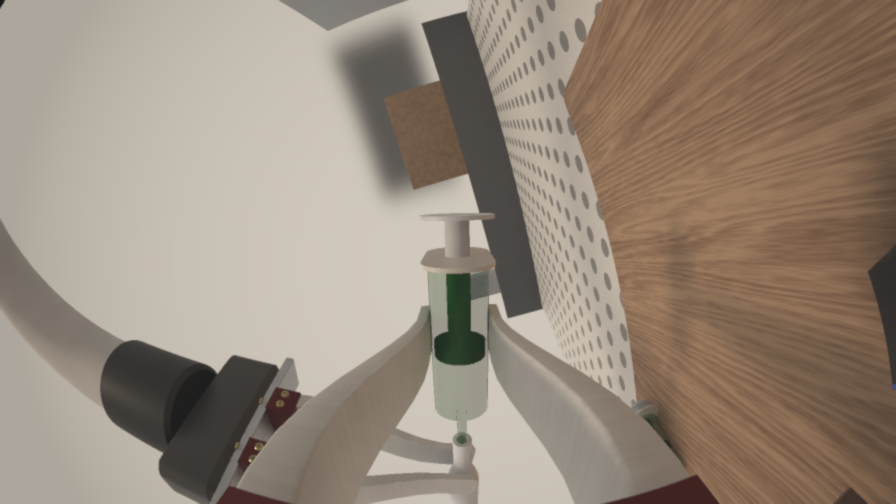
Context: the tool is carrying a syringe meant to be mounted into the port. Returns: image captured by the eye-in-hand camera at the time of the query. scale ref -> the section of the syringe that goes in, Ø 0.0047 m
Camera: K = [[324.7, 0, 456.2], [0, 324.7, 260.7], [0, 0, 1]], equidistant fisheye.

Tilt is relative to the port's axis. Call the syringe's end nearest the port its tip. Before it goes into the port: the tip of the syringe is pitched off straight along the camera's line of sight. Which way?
Toward the lens
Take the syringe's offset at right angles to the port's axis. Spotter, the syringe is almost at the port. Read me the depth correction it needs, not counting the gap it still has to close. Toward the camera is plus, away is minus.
-1.7 mm
